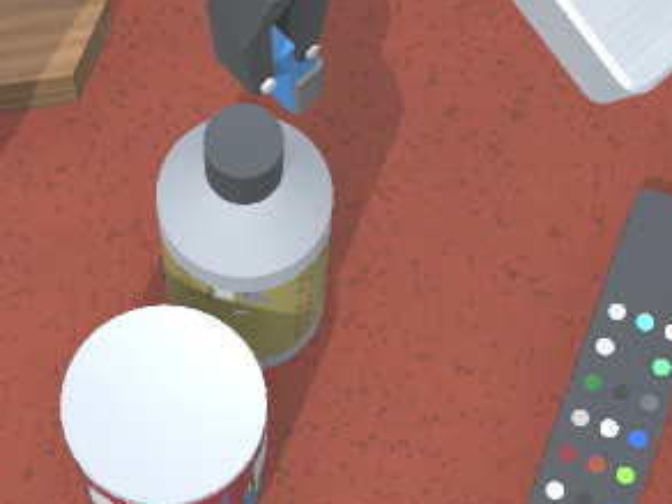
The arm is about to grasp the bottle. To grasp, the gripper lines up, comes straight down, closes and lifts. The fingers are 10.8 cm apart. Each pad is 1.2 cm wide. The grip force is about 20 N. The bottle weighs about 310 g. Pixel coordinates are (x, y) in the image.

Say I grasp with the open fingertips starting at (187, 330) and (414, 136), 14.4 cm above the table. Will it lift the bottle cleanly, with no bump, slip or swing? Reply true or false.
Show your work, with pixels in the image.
Way in: clear.
Between the pads: nothing. They close 1.2 cm to the side of it.
Answer: false
